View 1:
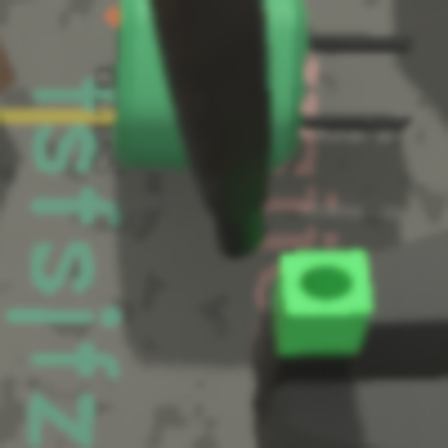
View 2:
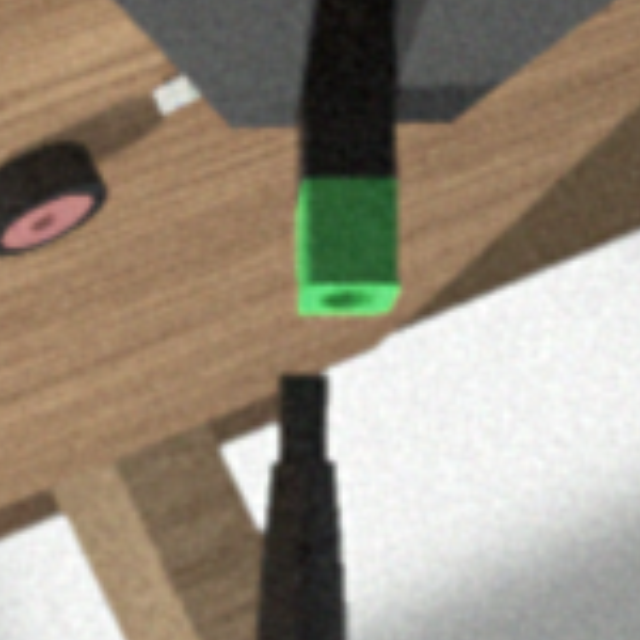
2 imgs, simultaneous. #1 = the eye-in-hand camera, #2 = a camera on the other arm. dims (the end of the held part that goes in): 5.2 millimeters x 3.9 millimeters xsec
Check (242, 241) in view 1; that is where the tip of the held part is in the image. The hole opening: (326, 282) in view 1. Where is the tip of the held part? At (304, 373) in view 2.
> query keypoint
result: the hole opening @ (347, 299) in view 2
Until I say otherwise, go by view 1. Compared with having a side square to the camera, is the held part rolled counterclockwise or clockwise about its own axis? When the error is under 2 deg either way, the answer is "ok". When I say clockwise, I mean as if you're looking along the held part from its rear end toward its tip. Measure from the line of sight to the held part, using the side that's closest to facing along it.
Counterclockwise
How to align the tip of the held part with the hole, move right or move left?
Right
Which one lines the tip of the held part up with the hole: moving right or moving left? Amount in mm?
Right, 9 mm
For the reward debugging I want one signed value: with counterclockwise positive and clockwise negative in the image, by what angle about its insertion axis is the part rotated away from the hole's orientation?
28°
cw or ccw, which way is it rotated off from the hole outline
ccw
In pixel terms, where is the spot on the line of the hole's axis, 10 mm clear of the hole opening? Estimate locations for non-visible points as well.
(340, 227)
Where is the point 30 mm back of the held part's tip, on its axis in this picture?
(213, 48)
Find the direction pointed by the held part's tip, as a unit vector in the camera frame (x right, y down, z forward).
[0.24, 0.41, 0.88]
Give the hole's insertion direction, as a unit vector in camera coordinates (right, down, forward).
[0.07, 0.41, 0.91]
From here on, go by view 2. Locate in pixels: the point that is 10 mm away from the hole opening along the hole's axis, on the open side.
(349, 431)
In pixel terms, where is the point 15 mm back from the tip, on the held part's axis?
(302, 559)
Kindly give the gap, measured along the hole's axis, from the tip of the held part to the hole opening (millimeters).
4 mm
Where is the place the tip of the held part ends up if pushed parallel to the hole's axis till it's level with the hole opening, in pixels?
(303, 326)
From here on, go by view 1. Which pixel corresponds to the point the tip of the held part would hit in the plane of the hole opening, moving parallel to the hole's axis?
(238, 262)
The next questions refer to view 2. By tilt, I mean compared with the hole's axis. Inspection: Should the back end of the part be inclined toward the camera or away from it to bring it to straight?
The back end should be inclined 10° toward the camera.
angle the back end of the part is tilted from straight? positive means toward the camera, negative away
-10°
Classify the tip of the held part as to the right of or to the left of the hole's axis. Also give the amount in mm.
Left, 3 mm
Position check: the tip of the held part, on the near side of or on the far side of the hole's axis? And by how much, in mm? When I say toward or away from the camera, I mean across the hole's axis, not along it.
Far side, 8 mm
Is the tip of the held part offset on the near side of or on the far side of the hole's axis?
Far side
